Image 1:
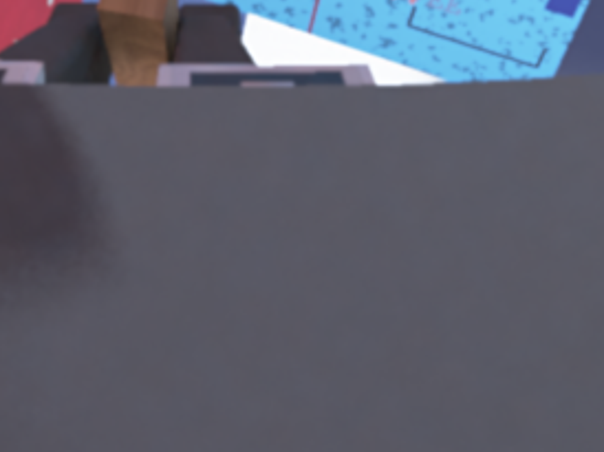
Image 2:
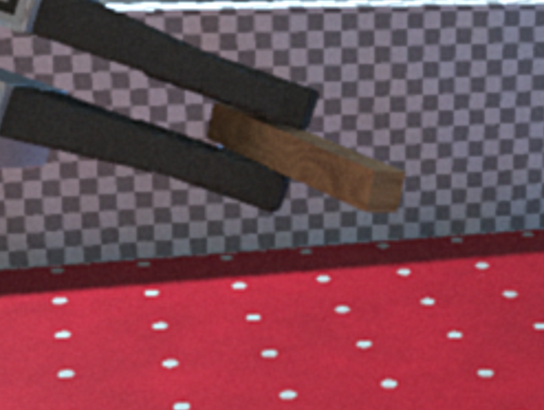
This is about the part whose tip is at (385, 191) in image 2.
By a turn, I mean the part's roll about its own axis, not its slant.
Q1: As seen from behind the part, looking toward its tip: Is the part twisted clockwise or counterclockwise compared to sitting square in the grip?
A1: Clockwise
